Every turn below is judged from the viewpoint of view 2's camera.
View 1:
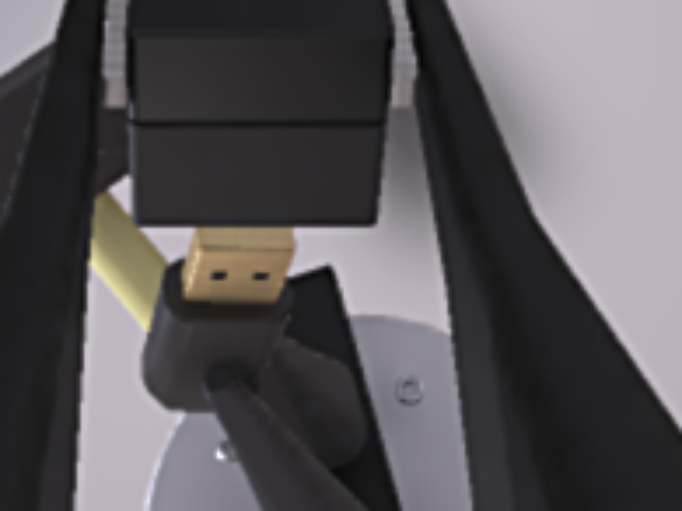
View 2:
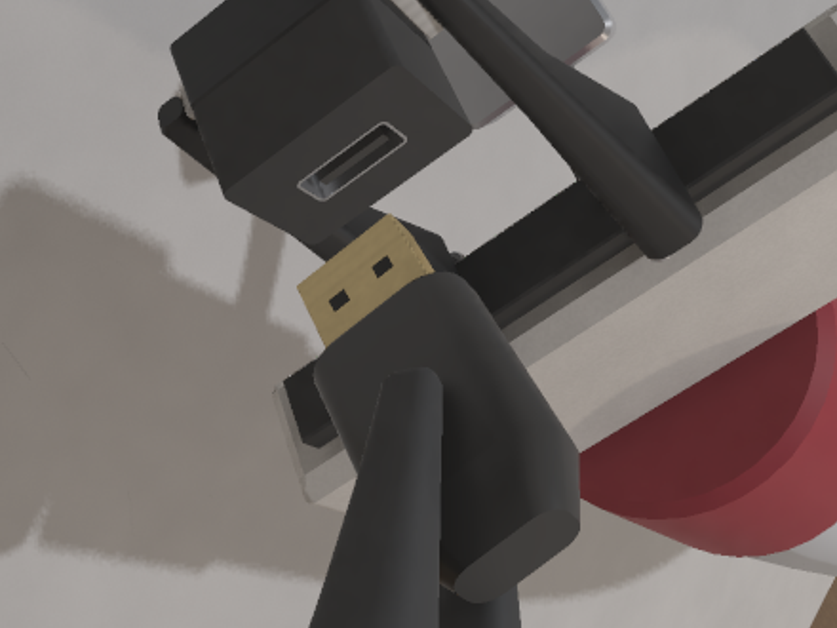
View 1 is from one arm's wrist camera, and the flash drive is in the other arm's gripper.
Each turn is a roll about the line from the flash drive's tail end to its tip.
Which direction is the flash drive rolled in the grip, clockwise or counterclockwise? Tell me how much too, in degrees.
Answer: Counterclockwise, 5°

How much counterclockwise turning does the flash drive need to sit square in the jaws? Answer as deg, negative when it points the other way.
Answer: -5
